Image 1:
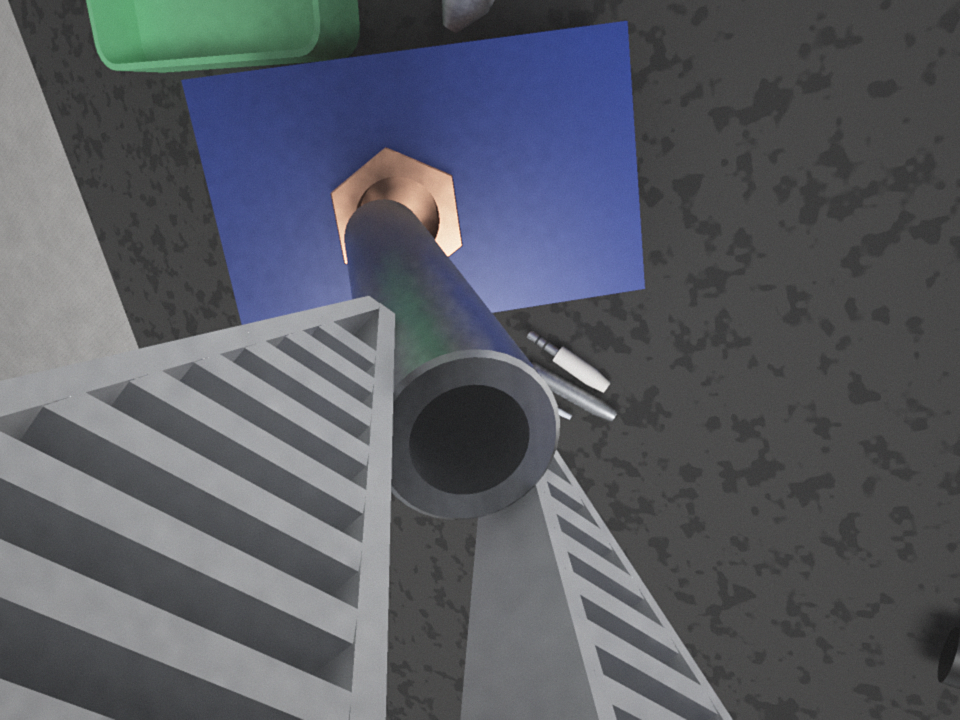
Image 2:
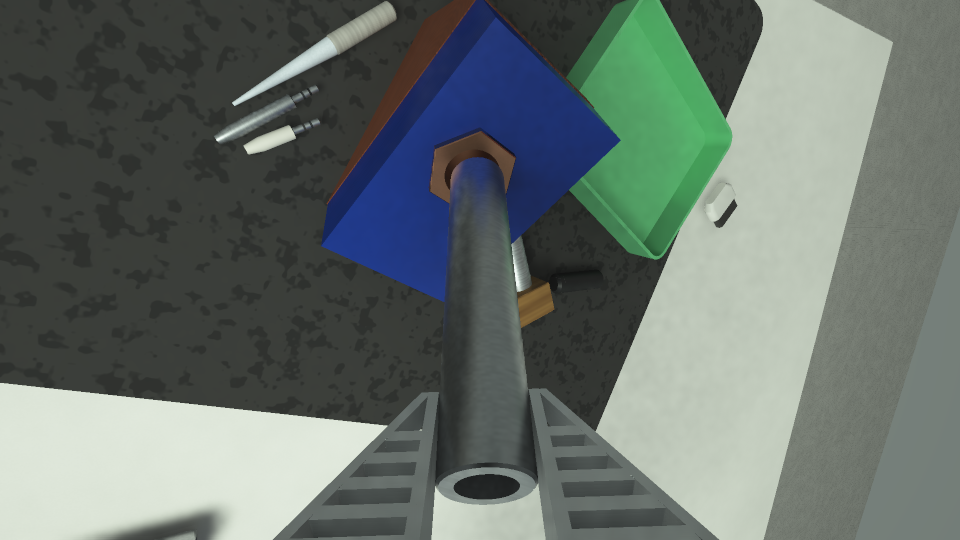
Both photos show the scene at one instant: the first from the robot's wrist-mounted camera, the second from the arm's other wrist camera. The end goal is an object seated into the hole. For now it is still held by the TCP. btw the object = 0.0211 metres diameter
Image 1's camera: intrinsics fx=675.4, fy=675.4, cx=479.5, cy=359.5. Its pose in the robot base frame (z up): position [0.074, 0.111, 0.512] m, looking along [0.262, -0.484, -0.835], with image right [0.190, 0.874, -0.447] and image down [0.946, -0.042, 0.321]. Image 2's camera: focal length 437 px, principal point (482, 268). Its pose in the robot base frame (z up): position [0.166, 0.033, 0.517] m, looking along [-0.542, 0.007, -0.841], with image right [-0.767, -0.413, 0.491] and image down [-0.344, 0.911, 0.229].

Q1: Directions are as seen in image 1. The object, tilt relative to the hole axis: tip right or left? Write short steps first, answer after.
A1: Tip at (384, 239)
50 mm back along its center line: (405, 288)
If it were straight, that would be at (375, 267)
The difference has a component of 28.8 px right
At about 5.15 px/mm, that's 28.8 / 5.15 = 5.6 mm
Its rear end leans asin(5.6 / 50) = 6° that way, so its tip points left
Answer: left

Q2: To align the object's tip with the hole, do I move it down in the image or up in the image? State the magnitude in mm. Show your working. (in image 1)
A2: Tip at (384, 239), hole at (397, 220)
Gap along the axis ≈ 13.4 mm
Pushed straight in, it lands at (386, 234)
Its miss has a component of 14.2 px down in the image
Scale that way ≈ 3.58 px/mm
Offset = 14.2 / 3.58 = 4.0 mm
Answer: 4.0 mm up

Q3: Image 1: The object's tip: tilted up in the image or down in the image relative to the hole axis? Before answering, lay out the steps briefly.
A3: Tip at (384, 239)
50 mm back along its center line: (405, 288)
If it were straight, that would be at (375, 267)
The difference has a component of 21.5 px down in the image
At about 5.08 px/mm, that's 21.5 / 5.08 = 4.2 mm
Its rear end leans asin(4.2 / 50) = 5° that way, so its tip points up in the image
Answer: up

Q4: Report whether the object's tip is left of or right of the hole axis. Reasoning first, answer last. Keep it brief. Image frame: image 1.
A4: Tip at (384, 239), hole at (397, 220)
Gap along the axis ≈ 13.4 mm
Pushed straight in, it lands at (386, 234)
Its miss has a component of 12.3 px left
Scale that way ≈ 3.56 px/mm
Offset = 12.3 / 3.56 = 3.5 mm
Answer: left
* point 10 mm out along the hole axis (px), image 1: (397, 223)
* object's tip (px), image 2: (477, 181)
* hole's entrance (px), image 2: (472, 175)
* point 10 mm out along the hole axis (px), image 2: (476, 188)
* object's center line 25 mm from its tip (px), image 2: (478, 219)
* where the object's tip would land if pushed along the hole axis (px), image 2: (472, 164)

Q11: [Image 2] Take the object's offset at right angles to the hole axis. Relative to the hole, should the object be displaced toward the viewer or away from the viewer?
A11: Away from the viewer

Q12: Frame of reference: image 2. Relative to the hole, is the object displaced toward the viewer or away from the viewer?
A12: Toward the viewer

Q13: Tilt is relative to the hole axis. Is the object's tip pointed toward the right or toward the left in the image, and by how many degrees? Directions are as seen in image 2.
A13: Toward the right, 8°

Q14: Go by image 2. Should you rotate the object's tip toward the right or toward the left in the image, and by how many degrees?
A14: Toward the left, 8°
